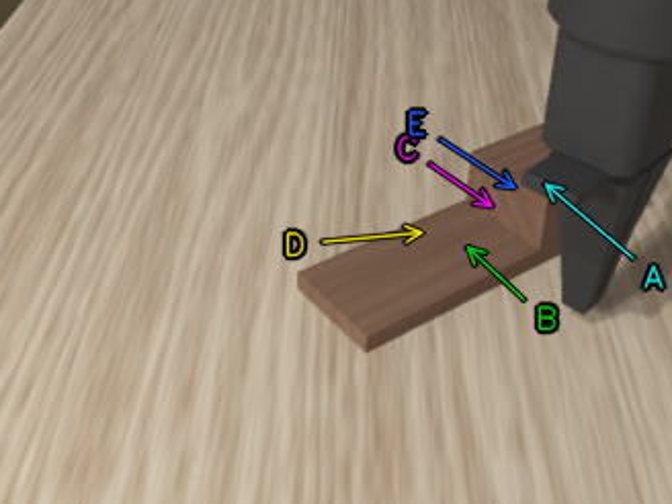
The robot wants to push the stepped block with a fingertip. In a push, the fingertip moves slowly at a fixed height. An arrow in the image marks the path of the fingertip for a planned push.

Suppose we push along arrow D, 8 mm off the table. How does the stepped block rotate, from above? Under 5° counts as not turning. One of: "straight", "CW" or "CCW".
CCW
